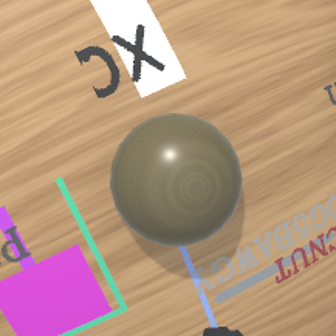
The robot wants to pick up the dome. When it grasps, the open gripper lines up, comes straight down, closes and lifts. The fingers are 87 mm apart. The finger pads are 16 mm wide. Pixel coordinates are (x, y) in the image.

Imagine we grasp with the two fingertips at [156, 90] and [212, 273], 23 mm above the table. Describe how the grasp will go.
It slips out of the fingers as they lift.
